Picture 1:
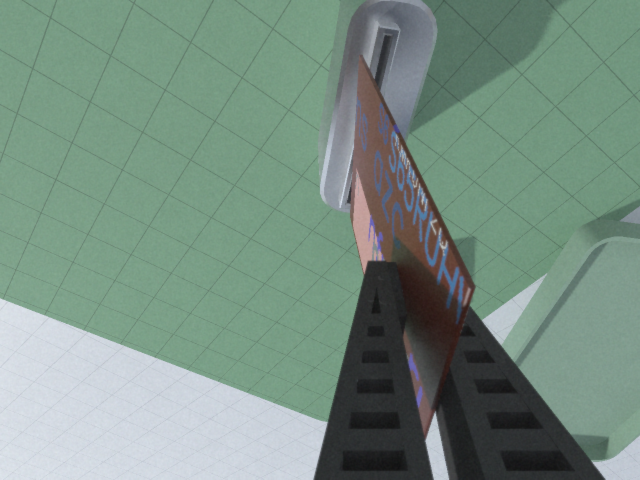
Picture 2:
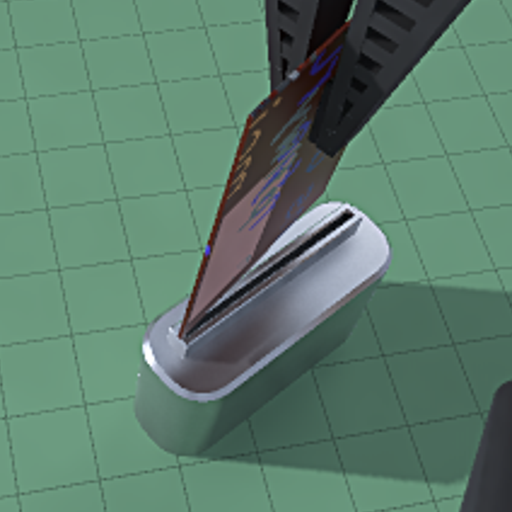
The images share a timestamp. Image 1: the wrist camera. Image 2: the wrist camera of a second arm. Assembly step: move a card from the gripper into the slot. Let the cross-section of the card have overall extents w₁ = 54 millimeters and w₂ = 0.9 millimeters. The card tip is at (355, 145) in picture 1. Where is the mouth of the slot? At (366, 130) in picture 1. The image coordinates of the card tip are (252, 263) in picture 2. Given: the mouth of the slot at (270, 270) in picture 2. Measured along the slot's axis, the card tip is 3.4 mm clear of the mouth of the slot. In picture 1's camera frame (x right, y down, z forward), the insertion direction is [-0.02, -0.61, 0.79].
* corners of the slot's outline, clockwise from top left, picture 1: (384, 37), (390, 38), (352, 203), (346, 202)
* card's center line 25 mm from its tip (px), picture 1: (369, 191)
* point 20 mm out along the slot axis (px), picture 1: (373, 161)
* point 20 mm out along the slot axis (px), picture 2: (287, 224)
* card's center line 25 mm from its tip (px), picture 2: (275, 210)
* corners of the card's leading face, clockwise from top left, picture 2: (316, 195), (319, 197), (184, 335), (181, 333)
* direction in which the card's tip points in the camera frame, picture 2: [-0.08, 0.39, 0.92]
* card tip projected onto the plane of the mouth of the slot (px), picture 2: (250, 270)
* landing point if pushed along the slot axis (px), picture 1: (354, 140)

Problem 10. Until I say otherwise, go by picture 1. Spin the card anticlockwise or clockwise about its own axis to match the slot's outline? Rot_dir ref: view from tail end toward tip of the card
clockwise

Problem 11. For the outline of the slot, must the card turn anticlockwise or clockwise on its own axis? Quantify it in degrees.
8.8° clockwise

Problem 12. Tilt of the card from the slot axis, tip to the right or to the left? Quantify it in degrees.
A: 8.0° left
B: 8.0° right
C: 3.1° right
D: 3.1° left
D

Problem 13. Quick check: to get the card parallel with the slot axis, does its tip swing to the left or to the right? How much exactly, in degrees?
3.1° right

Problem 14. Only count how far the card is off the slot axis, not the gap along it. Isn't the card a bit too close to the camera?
No

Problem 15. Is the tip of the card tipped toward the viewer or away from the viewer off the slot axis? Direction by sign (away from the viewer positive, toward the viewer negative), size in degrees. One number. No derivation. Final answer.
-3.3
